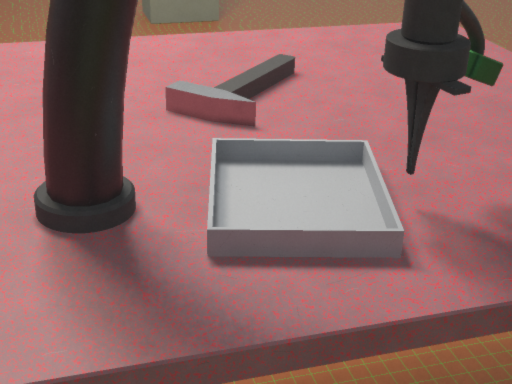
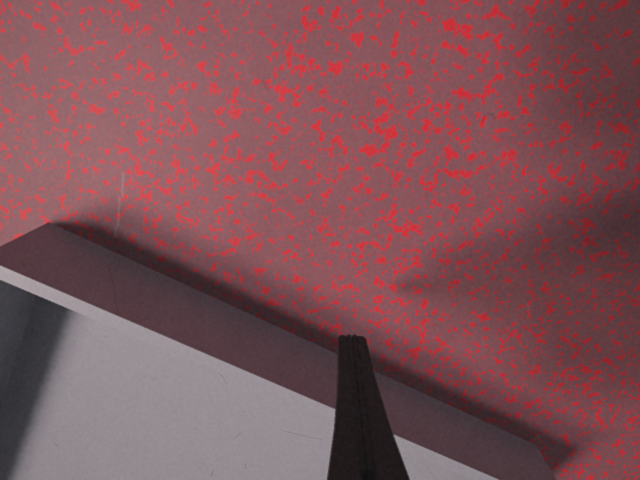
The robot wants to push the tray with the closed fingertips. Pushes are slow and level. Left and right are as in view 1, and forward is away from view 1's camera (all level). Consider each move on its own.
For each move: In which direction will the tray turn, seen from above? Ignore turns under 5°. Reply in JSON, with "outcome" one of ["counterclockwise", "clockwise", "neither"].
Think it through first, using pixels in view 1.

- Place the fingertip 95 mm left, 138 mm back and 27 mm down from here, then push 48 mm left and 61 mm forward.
Center of mass: (296, 197)
Path: (317, 277) to (256, 236)
Looking along the push, its line passes 72 mm left of the center of mass.
Pushing on the left turns it clockwise.
Answer: {"outcome": "clockwise"}

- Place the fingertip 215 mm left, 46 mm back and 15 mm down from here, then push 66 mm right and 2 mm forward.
Center of mass: (296, 197)
Path: (175, 204) to (250, 205)
Looking along the push, its line passes 35 mm right of the center of mass.
Pushing on the right turns it counterclockwise.
Answer: {"outcome": "counterclockwise"}

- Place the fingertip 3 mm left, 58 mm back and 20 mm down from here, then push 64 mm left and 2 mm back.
Center of mass: (296, 197)
Path: (416, 222) to (343, 221)
Looking along the push, its line passes 53 mm left of the center of mass.
Pushing on the left turns it clockwise.
Answer: {"outcome": "clockwise"}

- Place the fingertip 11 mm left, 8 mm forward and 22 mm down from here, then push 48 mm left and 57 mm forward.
Center of mass: (296, 197)
Path: (394, 190) to (338, 163)
Looking along the push, its line passes 83 mm right of the center of mass.
Pushing on the right turns it counterclockwise.
Answer: {"outcome": "counterclockwise"}

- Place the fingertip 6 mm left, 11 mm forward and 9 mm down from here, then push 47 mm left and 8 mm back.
Center of mass: (296, 197)
Path: (400, 177) to (351, 179)
Looking along the push, its line passes 2 mm right of the center of mass.
That leaves almost no lever to turn it.
Answer: {"outcome": "neither"}
